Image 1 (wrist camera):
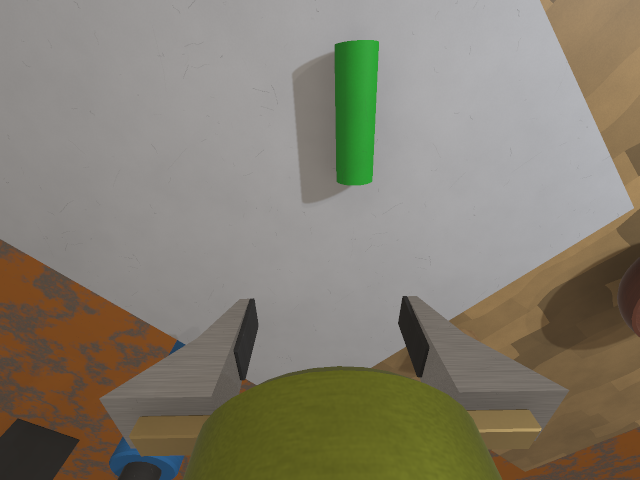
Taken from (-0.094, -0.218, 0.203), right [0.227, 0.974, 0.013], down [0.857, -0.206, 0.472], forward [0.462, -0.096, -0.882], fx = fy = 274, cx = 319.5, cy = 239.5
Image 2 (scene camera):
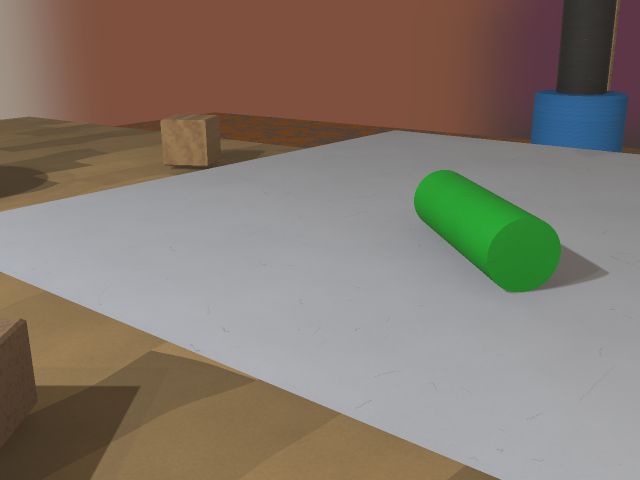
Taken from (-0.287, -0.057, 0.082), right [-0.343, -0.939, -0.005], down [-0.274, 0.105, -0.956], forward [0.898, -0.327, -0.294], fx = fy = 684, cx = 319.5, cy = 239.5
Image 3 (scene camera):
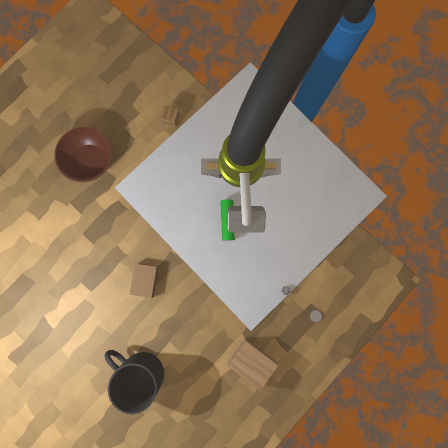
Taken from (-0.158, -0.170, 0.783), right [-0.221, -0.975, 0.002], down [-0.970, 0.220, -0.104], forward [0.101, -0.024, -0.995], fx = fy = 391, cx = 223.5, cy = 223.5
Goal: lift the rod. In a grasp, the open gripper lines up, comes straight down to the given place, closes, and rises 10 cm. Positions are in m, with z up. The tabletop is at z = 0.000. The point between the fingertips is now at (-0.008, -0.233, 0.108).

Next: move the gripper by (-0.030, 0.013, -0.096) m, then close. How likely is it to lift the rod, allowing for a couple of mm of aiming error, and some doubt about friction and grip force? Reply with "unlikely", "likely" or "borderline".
likely

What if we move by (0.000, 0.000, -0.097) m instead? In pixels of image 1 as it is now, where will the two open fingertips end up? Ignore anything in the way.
(281, 222) and (365, 221)

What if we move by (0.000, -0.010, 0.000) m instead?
(236, 315) and (378, 313)

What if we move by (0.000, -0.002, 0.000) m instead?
(252, 312) and (394, 310)

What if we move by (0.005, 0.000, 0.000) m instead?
(260, 319) and (400, 317)
